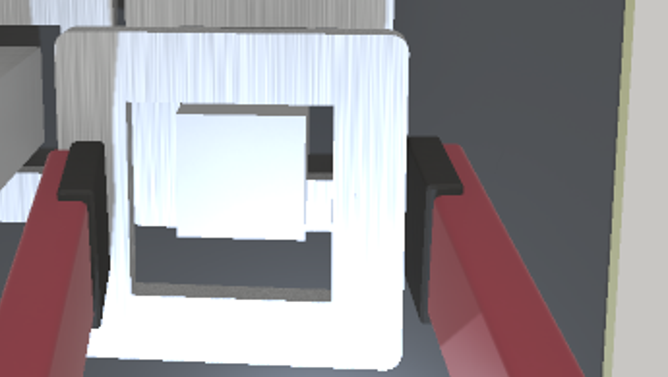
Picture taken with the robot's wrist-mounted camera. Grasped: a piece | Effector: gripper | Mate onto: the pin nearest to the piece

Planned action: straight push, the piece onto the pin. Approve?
Yes. It's lined up and straight, so push it straight on.
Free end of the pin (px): (240, 177)
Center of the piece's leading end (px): (232, 192)
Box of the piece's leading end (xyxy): [61, 25, 407, 355]
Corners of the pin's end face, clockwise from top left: (175, 114), (305, 116), (304, 240), (177, 236)
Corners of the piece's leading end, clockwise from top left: (61, 25), (407, 29), (399, 355), (72, 341)
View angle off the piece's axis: 20.1°
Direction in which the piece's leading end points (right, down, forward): [0.11, -0.18, 0.98]
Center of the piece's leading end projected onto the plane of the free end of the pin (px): (232, 189)
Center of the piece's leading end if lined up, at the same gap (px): (239, 180)
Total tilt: 0.4°
